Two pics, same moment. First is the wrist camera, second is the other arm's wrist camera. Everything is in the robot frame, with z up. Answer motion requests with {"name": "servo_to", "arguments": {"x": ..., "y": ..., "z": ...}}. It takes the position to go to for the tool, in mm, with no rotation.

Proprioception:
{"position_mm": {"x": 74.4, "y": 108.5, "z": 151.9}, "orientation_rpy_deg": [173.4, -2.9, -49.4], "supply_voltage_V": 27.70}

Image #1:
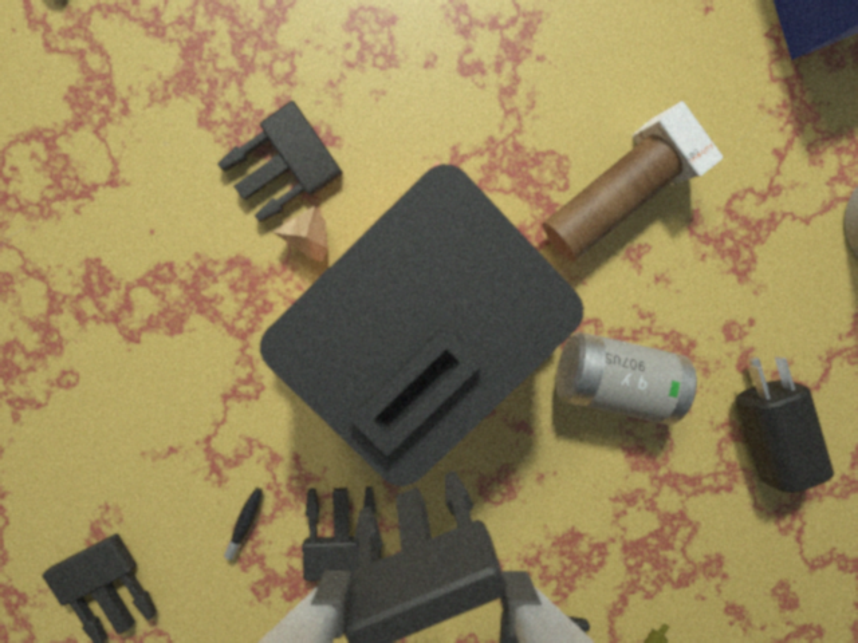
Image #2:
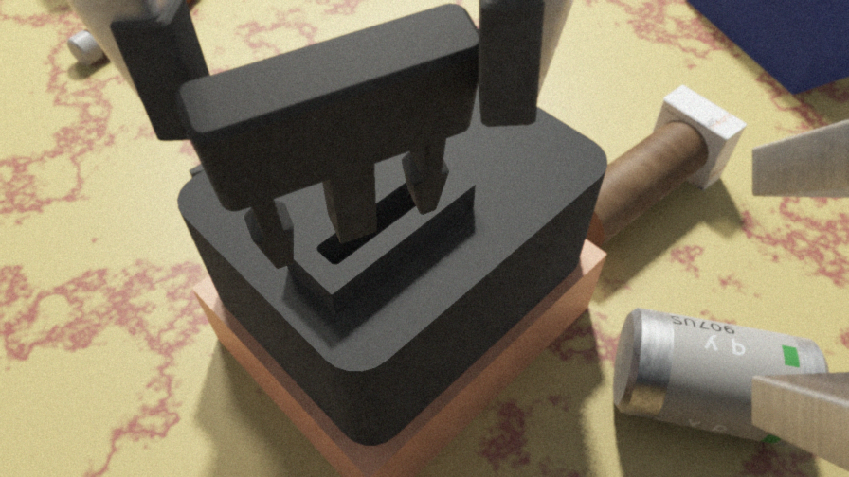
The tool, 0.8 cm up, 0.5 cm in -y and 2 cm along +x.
{"name": "servo_to", "arguments": {"x": 94.4, "y": 103.5, "z": 159.9}}
